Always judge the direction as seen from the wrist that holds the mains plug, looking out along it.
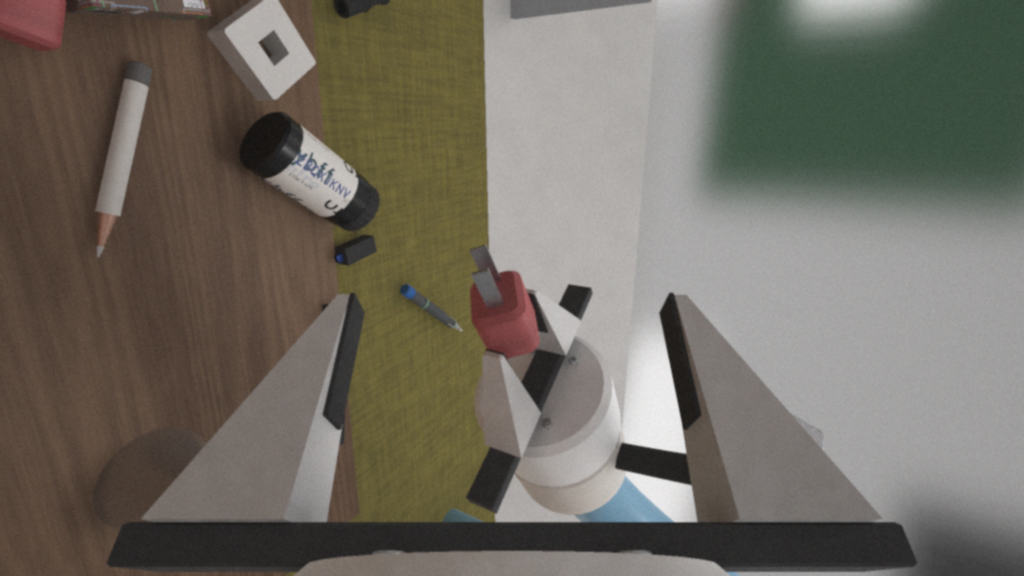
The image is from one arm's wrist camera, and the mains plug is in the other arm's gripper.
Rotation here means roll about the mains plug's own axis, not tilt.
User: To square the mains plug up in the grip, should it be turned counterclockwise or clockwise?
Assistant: Counterclockwise
